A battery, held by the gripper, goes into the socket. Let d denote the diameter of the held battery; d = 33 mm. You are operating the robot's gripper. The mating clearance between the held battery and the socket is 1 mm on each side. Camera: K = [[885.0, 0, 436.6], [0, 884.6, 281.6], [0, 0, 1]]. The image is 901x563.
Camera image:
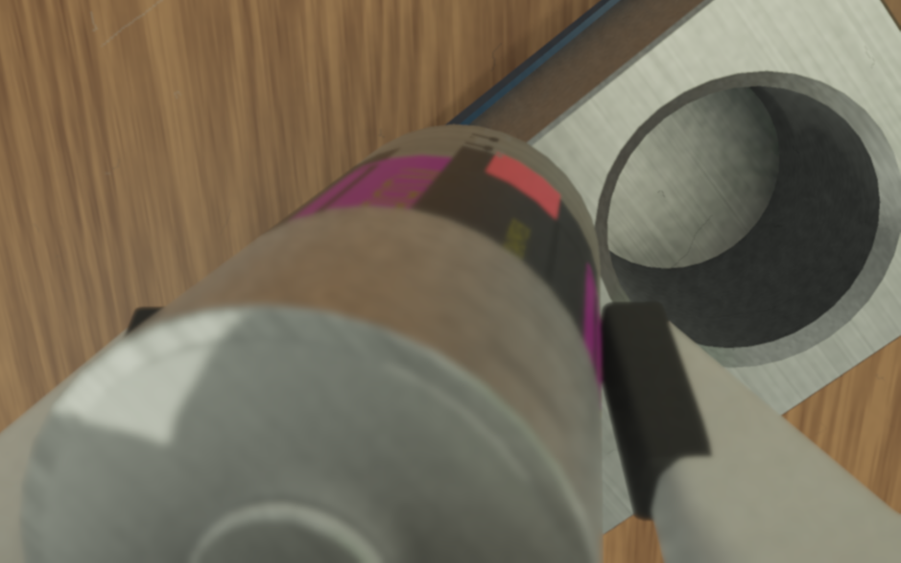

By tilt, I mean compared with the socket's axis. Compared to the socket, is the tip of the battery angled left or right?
Right.
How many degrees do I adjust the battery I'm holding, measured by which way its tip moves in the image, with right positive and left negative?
-9°
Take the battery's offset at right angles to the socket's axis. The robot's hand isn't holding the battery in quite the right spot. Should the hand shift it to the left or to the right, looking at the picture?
It should shift it to the right.
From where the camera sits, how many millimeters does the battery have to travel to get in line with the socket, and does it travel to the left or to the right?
36.8 mm, to the right
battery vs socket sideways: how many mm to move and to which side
36.8 mm, right
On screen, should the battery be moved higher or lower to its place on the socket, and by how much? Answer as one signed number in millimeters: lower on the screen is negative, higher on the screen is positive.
+2.2 mm
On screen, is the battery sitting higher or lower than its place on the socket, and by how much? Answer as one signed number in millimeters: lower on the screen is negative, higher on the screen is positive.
-2.2 mm
